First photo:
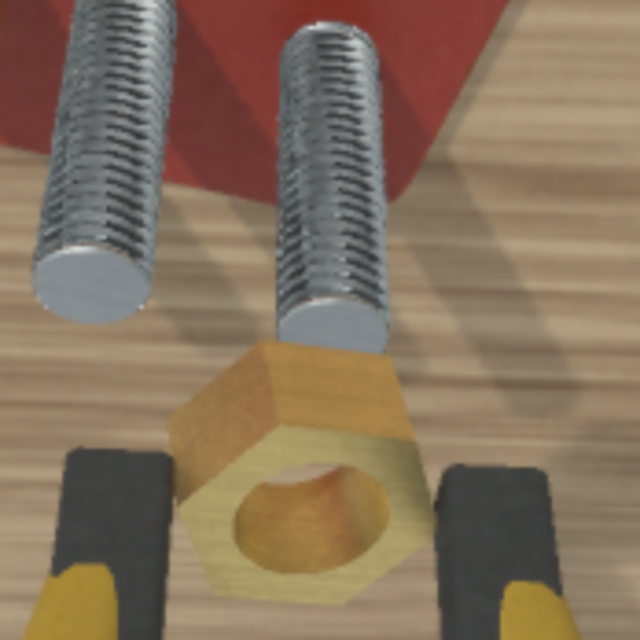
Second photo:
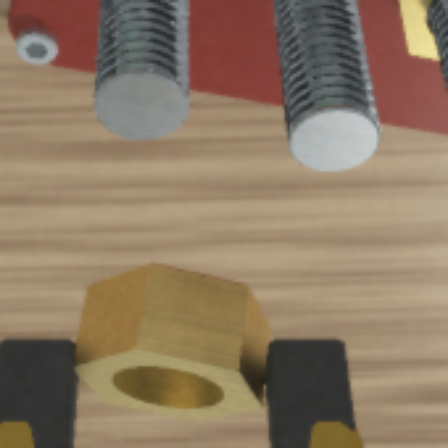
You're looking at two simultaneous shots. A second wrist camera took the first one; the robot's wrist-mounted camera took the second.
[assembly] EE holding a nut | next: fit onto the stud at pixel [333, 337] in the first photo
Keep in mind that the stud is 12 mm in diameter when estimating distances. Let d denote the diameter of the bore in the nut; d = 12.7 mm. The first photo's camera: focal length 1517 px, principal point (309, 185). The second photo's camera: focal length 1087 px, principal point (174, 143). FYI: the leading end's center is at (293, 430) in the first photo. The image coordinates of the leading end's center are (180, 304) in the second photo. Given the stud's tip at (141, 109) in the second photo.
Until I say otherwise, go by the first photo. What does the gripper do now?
Swing the nut's tail end 9 degrees to the left and 11 degrees away from the viewer, pivoting on its leading end. Shift the nut 3.7 mm to the right and 12.7 mm away from the viewer. Then slide it straight on.
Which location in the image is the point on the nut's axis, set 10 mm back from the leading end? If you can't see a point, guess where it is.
(311, 518)
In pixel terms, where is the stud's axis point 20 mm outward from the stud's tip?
(335, 511)
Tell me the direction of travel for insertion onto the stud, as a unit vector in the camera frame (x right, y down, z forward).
[0.00, -0.72, 0.69]
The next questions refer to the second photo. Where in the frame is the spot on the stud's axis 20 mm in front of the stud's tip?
(137, 238)
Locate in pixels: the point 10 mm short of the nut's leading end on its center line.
(168, 386)
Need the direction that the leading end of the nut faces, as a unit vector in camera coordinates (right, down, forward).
[0.14, -0.84, 0.53]
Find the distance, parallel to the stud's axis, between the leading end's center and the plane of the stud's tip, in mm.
19.9 mm
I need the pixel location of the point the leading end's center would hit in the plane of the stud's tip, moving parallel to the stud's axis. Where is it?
(179, 177)
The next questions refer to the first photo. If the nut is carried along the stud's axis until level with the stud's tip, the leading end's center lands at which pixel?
(294, 253)
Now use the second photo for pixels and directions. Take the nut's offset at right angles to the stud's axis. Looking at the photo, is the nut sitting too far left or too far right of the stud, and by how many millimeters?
Too far right, 4.9 mm
